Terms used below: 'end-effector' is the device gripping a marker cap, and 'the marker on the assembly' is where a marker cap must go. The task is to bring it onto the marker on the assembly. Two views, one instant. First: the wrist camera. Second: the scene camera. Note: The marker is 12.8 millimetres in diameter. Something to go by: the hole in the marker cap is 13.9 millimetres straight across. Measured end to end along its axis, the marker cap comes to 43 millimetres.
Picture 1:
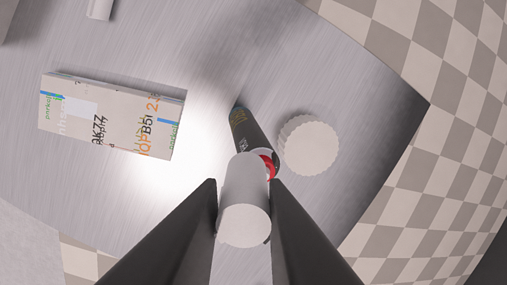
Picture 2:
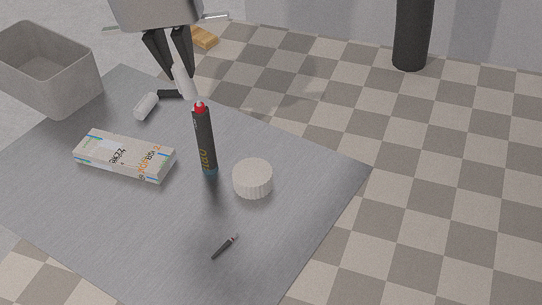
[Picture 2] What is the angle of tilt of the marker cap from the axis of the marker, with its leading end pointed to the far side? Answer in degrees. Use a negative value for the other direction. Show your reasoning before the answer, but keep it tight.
Leading end at (190, 95)
30 mm back along its center line: (182, 74)
If it were straight, that would be at (186, 73)
The difference has a component of 0.7 px to the far side
At about 0.55 px/mm, that's 0.7 / 0.55 = 1.3 mm
Its back end leans asin(1.3 / 30) = 2° that way, so its leading end points to the near side
So: -2
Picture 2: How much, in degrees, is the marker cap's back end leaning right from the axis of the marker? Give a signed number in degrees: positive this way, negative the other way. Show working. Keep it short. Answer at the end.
Leading end at (190, 95)
30 mm back along its center line: (182, 74)
If it were straight, that would be at (186, 73)
The difference has a component of 3.9 px left
At about 0.93 px/mm, that's 3.9 / 0.93 = 4.2 mm
Its back end leans asin(4.2 / 30) = 8° that way, so its leading end points right
So: -8
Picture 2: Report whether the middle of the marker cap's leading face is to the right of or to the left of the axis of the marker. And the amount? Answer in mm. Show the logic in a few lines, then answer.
Leading end at (190, 95), marker at (198, 101)
Gap along the axis ≈ 3.5 mm
Pushed straight on, it lands at (191, 97)
Its miss has a component of 6.5 px left
Scale that way ≈ 0.9 px/mm
Offset = 6.5 / 0.9 = 7.2 mm
So: 7.2 mm left
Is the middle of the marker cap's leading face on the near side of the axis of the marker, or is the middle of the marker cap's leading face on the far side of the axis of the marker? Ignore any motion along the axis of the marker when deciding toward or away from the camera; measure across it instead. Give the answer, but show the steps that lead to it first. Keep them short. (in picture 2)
Picture 2: leading end at (190, 95), marker at (198, 101)
Picture 1: leading end at (246, 169), marker at (265, 177)
Let g be the gap along the axis, d the offset away from picture 2's camera, and s the offset to the right in picture 2
s ≈ -7.2 mm
In picture 2 it looks 8.0 mm out along the axis: 0.77 g + 0.63 d = 8.0
In picture 1 it looks -6.3 mm out along the axis: 0.48 g - 0.88 d + 0.08 s = -6.3
Solving: g = 3.5 mm, d = 8.4 mm
So: Far side
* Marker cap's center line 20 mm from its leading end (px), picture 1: (245, 191)
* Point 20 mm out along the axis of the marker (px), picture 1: (274, 198)
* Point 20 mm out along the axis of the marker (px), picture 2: (196, 87)
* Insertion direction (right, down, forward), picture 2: [0.04, 0.70, 0.71]
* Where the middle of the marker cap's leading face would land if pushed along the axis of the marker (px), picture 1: (245, 166)
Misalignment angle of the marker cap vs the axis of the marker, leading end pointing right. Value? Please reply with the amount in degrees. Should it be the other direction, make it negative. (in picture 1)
+8
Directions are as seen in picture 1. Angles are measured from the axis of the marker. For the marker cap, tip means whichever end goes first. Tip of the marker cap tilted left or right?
Right
